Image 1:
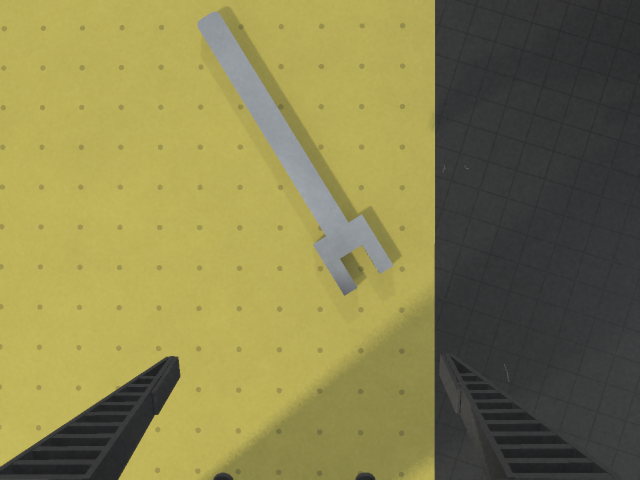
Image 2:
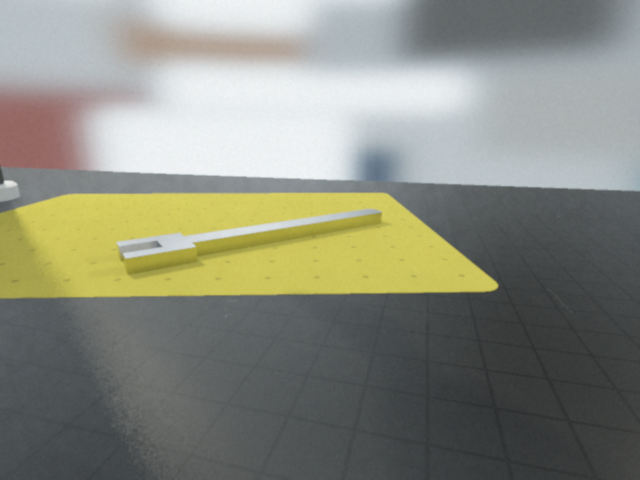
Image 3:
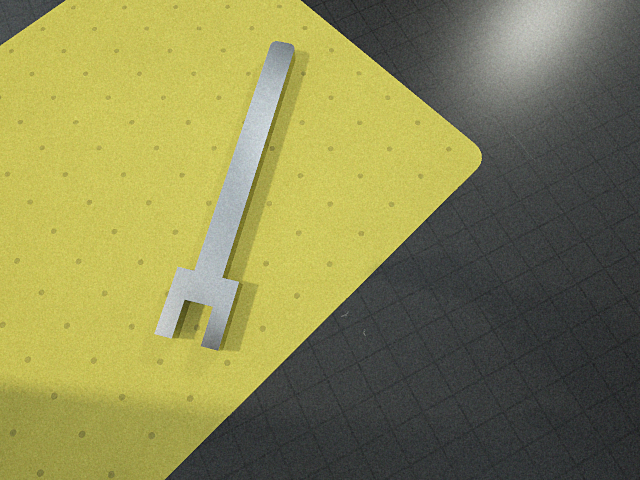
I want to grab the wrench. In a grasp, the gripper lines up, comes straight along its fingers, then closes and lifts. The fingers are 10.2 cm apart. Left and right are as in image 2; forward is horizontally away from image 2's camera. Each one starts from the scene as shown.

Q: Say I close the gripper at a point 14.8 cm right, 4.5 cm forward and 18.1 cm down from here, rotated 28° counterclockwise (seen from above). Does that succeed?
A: No

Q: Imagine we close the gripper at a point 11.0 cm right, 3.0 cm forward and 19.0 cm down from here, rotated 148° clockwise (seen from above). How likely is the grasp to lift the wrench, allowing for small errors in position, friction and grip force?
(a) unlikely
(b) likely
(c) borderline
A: b

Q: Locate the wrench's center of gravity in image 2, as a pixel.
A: (262, 234)

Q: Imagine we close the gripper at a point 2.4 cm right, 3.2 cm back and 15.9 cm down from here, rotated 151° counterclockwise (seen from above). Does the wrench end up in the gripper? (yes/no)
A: no

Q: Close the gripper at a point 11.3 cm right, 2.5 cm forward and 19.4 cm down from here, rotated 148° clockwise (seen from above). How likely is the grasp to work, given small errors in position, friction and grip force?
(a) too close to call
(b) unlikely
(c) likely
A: c

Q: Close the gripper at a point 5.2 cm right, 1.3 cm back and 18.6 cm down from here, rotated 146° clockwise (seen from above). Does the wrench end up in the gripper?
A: No
